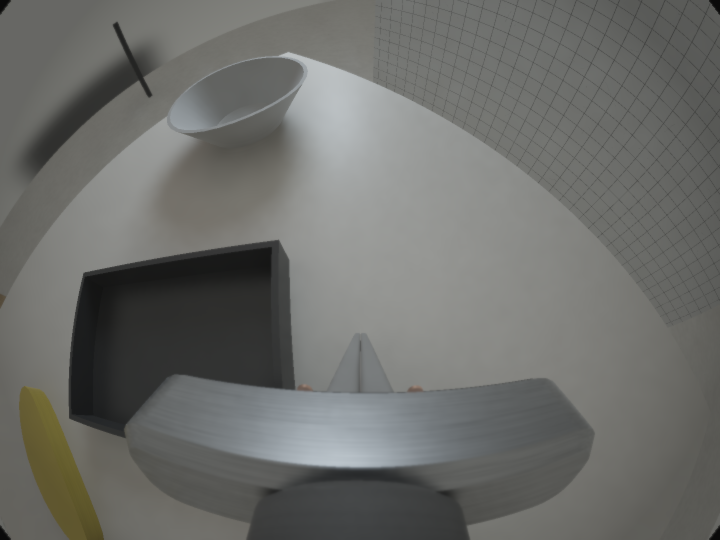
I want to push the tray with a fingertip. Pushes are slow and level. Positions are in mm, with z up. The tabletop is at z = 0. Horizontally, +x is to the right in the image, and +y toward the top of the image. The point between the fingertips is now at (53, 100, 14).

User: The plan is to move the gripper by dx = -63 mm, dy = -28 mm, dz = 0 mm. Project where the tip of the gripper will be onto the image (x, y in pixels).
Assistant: (240, 386)

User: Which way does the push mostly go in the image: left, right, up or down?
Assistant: left

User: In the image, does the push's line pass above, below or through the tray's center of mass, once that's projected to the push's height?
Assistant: Below it

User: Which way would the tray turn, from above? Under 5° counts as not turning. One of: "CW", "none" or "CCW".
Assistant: CW

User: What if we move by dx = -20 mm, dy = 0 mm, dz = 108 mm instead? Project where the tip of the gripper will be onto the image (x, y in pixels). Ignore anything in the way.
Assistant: (234, 219)
